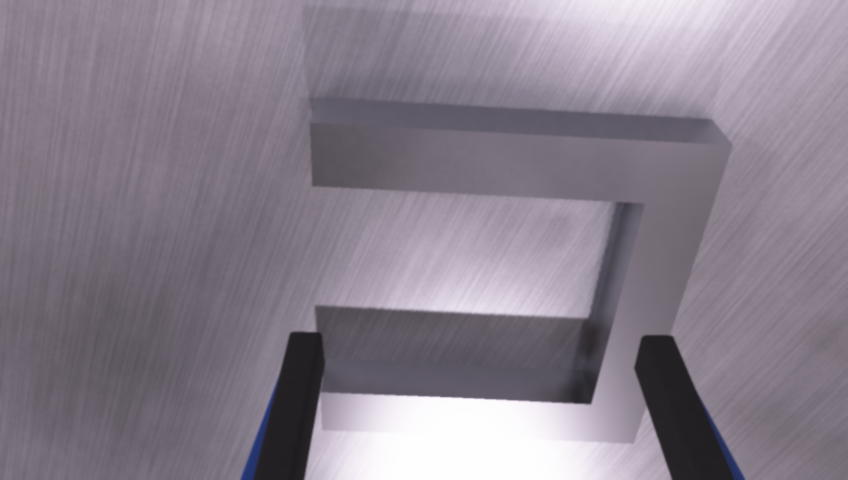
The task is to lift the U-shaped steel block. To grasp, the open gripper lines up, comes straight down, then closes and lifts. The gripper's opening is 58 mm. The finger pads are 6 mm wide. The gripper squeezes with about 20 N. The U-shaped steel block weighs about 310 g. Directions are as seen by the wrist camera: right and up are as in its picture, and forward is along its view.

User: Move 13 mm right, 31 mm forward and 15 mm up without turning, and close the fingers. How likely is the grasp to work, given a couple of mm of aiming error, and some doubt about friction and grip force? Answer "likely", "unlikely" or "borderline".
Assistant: unlikely

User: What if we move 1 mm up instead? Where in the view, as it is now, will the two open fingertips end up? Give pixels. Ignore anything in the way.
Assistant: [323, 345] and [636, 348]

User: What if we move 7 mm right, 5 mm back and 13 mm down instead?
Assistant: [360, 427] and [685, 430]

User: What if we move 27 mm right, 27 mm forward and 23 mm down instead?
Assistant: [459, 431] and [718, 433]
